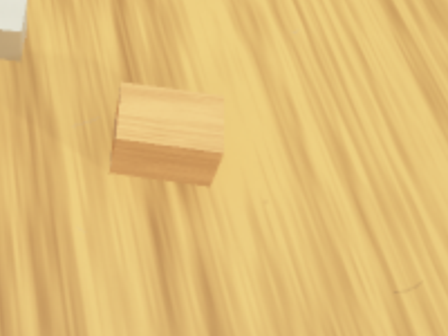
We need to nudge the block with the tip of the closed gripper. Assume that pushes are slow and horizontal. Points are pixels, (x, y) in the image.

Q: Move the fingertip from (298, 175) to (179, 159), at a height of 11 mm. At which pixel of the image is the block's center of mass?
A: (166, 134)

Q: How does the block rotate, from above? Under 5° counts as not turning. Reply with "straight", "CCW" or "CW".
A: CW
